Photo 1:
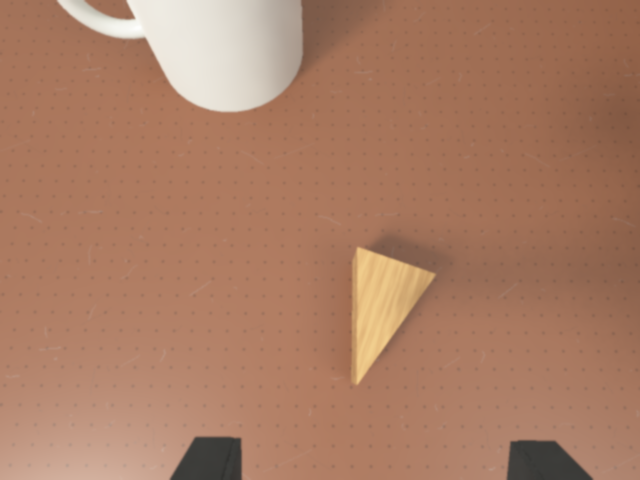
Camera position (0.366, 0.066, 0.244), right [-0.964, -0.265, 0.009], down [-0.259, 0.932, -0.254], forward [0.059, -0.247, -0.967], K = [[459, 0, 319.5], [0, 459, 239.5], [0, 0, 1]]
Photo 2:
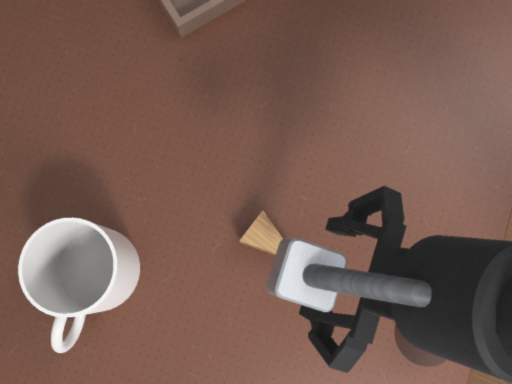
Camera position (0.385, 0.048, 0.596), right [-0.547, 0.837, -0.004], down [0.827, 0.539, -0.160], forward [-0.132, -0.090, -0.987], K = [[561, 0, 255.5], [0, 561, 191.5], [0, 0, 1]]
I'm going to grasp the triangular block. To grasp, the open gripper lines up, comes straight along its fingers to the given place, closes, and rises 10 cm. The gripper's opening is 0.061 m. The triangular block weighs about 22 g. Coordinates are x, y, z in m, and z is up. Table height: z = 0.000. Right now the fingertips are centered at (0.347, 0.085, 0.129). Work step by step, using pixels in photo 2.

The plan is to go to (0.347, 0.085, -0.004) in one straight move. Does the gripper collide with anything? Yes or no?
Path of the gripper's tip: (320, 267) to (306, 270)
Height above the table: 0.129 m to -0.004 m
After 0.127 m, a finger hits the table at (322, 243).
Answer: Yes
